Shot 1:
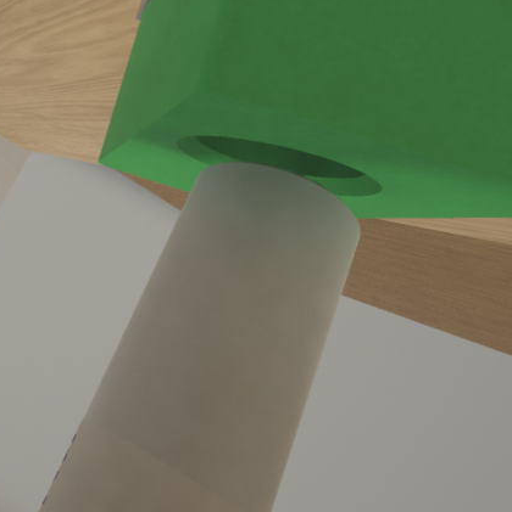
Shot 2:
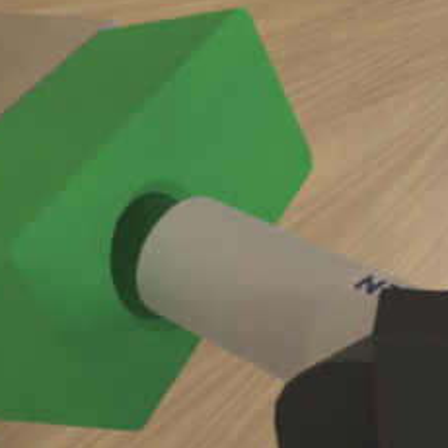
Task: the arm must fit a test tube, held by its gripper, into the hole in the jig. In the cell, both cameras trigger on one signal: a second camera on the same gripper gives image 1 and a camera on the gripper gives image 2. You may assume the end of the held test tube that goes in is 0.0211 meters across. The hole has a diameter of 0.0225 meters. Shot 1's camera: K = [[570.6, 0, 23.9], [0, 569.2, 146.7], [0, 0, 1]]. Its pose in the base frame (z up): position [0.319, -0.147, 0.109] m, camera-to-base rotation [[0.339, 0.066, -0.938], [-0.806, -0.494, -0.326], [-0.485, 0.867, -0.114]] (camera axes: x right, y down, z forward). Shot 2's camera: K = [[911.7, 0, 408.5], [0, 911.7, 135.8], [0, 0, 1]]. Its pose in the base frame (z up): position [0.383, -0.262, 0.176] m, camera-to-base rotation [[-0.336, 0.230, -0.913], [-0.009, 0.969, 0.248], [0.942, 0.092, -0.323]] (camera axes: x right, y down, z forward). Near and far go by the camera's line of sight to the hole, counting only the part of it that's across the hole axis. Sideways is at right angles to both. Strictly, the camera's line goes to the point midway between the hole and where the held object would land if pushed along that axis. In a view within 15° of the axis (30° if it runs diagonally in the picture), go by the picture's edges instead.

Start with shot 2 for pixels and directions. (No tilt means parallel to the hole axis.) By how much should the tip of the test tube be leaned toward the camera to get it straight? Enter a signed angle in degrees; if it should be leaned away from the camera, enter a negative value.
3°
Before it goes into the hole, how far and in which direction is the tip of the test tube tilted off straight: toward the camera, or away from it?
3° away from the camera
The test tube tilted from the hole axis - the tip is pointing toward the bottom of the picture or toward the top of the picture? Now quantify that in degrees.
20 degrees up
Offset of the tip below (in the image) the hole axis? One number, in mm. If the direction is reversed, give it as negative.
-0.2
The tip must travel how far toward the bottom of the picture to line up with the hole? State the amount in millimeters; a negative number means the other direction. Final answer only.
0.2
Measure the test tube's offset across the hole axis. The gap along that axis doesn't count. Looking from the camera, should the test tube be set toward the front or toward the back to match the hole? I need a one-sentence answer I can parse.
It should be set toward the back.
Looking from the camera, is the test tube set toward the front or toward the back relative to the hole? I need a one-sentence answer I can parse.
It is set toward the front.
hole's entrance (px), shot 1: [271, 167]
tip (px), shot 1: [274, 203]
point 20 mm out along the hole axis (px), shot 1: [234, 308]
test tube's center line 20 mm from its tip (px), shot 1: [221, 337]
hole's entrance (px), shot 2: [165, 255]
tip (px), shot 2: [181, 253]
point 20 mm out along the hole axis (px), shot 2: [260, 253]
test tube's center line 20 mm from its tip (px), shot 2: [269, 295]
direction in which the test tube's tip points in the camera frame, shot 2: [-0.82, -0.27, 0.50]
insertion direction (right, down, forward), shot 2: [-0.90, 0.07, 0.43]
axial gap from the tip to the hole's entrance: 4.9 mm
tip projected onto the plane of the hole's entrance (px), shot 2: [159, 254]
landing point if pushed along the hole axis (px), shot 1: [283, 169]
